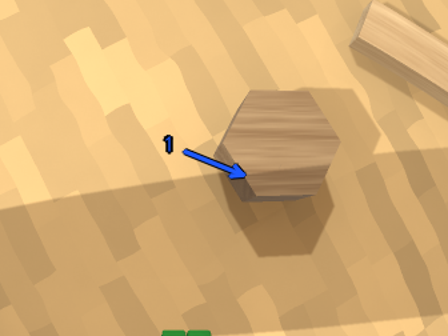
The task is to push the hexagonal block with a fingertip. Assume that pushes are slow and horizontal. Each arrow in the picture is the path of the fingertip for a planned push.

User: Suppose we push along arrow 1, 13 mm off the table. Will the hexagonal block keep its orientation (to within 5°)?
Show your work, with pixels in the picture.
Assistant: The push goes from (185, 151) to (243, 175).
In the picture, it goes mostly right.
The center of mass is at (274, 148).
The push's line passes below the center of mass.
Pushing right, below the center of mass, turns it counterclockwise.
Answer: No.
